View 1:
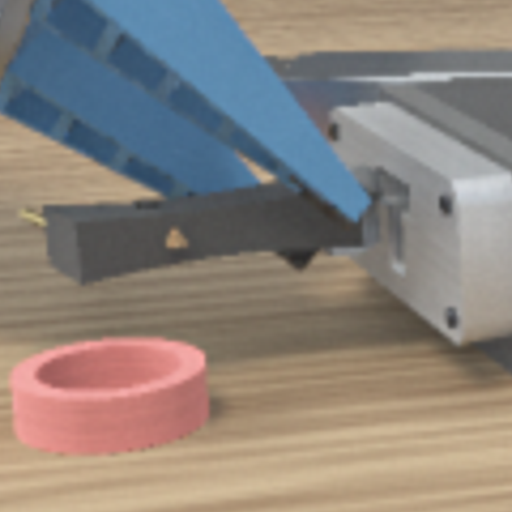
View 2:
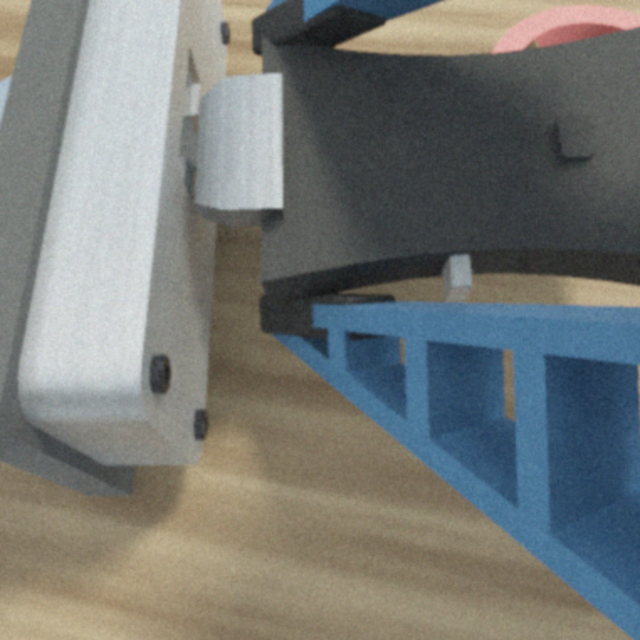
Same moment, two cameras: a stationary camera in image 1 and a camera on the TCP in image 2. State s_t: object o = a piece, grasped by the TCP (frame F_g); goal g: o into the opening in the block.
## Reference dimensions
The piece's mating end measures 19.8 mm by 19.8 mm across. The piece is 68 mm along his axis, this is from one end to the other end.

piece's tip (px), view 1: (373, 203)
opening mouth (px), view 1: (395, 223)
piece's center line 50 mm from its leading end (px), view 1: (148, 233)
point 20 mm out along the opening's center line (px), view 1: (306, 235)
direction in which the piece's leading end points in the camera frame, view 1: [0.90, -0.13, 0.41]
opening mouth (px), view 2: (199, 149)
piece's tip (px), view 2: (208, 175)
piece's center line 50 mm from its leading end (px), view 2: (563, 160)
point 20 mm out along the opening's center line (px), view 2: (328, 143)
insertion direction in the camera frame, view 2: [-1.00, 0.03, 0.09]
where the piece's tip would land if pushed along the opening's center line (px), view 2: (191, 176)
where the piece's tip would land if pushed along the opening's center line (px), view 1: (384, 202)
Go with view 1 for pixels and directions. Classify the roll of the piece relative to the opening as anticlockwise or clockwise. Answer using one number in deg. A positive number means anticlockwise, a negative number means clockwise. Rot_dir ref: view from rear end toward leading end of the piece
8
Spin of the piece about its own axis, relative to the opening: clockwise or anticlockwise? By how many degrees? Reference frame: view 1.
anticlockwise, 8°
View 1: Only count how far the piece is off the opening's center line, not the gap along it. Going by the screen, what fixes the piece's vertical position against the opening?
Bring it lower
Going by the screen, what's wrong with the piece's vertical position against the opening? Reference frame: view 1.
It's high
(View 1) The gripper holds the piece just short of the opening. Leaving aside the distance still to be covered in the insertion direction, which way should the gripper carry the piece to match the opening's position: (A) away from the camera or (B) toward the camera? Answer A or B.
B
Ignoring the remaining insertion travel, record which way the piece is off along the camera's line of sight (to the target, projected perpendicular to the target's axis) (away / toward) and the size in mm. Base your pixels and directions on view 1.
Away, 6 mm
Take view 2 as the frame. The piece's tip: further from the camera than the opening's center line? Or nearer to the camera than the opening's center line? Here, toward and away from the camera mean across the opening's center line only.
nearer
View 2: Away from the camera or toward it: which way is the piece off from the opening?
toward
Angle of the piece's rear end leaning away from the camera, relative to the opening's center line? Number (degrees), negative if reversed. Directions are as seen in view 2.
0
